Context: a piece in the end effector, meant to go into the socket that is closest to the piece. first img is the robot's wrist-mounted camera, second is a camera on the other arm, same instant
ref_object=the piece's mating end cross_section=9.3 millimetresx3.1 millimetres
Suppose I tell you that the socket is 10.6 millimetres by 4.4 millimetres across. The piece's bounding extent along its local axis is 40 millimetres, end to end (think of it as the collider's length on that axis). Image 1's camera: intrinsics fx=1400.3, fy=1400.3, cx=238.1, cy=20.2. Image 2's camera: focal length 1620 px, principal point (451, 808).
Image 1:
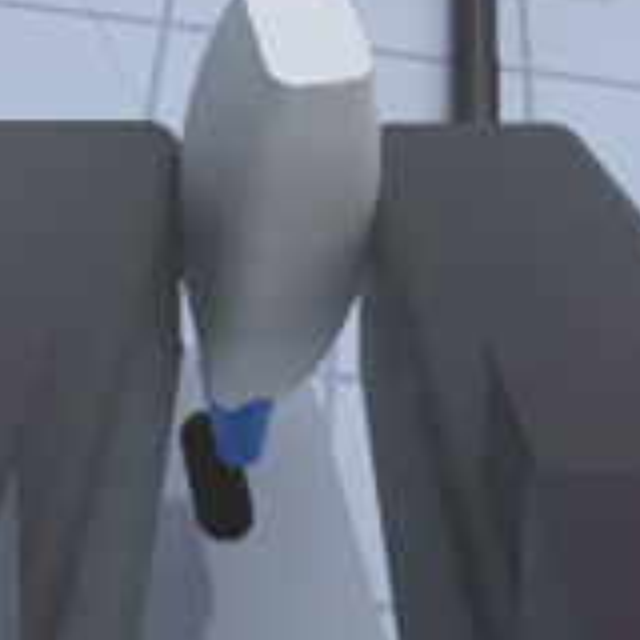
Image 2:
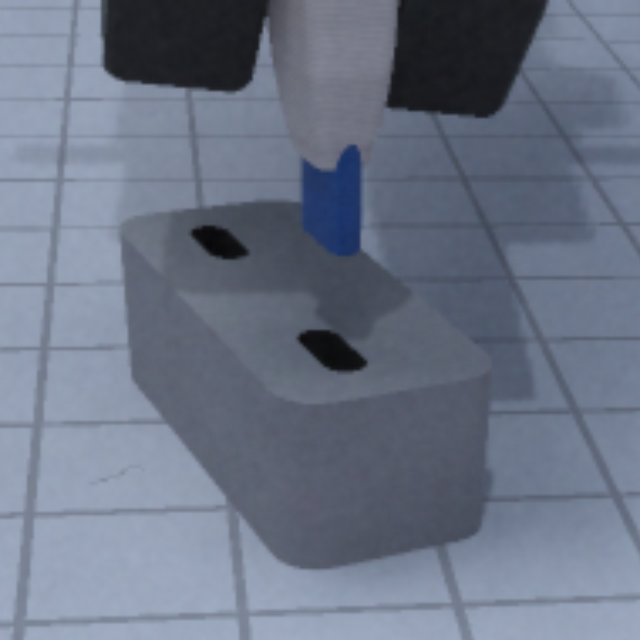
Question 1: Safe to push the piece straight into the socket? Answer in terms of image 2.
Yes. It's lined up and straight, so push it straight in.
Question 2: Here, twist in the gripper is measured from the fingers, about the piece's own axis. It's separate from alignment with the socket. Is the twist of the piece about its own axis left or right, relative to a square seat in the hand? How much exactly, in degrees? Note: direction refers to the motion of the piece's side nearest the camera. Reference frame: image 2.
right, 14°
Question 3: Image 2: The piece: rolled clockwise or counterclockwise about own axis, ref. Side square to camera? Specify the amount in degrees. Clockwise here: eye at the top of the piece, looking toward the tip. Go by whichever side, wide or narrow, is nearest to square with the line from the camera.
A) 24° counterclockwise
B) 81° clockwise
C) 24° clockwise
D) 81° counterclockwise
A
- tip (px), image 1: (229, 408)
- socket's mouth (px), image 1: (216, 474)
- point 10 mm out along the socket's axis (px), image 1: (228, 411)
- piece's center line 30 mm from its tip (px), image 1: (282, 143)
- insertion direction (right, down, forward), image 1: [-0.10, 0.68, 0.73]
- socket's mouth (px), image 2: (331, 350)
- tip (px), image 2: (331, 239)
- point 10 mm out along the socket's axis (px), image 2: (331, 250)
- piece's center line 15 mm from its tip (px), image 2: (330, 72)
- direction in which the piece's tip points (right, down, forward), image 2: [-0.04, 0.77, 0.63]
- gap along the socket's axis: 0.0110 m
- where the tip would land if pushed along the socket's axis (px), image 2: (331, 349)
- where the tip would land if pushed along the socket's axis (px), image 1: (216, 477)
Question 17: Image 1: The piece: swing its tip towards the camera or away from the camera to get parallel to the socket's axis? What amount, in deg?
0°
